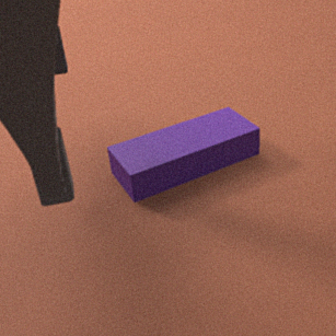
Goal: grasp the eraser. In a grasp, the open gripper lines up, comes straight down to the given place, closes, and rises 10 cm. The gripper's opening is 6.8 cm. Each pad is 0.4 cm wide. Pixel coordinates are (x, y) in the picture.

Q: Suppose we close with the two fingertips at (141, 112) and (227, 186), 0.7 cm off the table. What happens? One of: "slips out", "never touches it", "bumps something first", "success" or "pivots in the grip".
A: success
